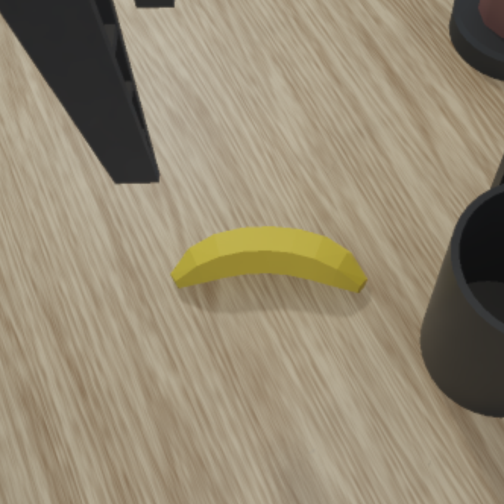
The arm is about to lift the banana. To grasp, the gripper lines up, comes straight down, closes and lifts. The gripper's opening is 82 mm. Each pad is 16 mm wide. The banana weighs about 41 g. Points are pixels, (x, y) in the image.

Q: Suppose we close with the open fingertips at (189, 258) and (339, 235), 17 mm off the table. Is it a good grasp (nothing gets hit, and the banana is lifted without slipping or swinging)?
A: No
